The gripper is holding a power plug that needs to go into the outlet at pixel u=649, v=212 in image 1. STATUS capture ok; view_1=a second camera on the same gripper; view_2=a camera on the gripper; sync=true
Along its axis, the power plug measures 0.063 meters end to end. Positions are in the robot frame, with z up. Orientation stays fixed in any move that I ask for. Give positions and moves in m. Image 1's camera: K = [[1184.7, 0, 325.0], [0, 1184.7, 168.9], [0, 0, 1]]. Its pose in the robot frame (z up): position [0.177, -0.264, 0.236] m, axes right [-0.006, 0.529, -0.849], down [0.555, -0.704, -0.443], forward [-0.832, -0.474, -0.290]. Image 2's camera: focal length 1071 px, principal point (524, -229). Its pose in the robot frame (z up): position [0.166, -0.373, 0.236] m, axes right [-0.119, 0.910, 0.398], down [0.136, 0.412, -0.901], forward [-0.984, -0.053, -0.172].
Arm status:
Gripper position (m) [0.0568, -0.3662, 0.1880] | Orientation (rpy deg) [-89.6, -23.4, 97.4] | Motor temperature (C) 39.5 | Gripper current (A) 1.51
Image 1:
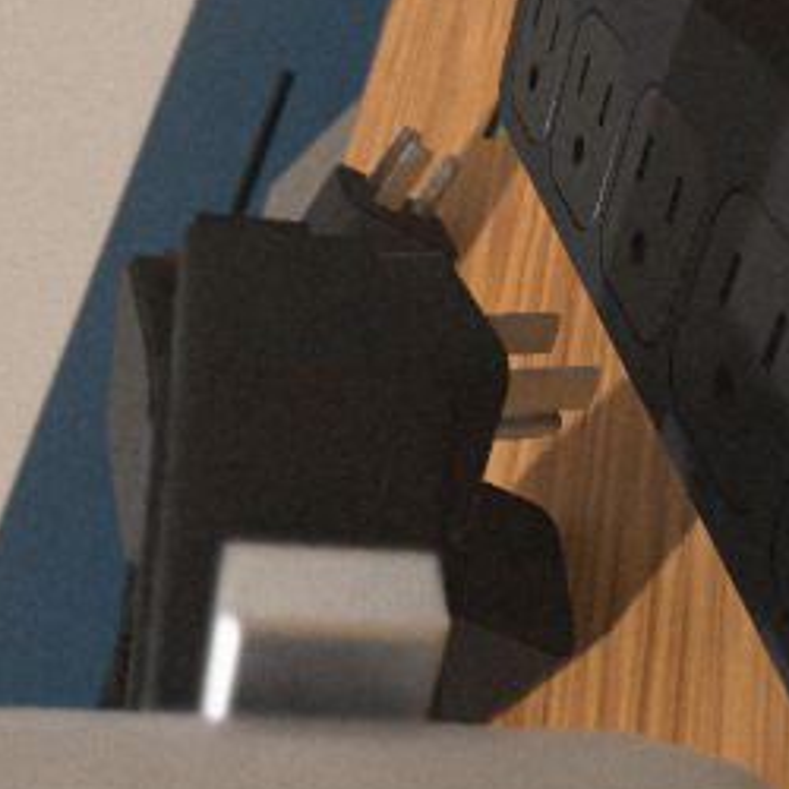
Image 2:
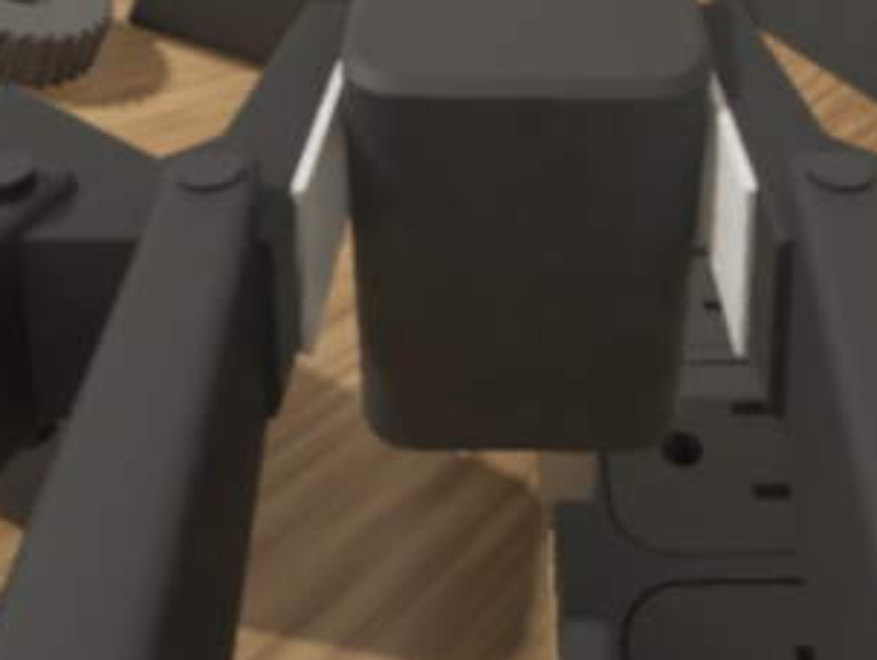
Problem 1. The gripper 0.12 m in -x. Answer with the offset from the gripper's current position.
[-0.1200, 0.0000, 0.0000]

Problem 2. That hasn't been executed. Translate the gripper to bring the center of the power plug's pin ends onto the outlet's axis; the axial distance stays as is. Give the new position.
[0.0469, -0.3434, 0.1984]
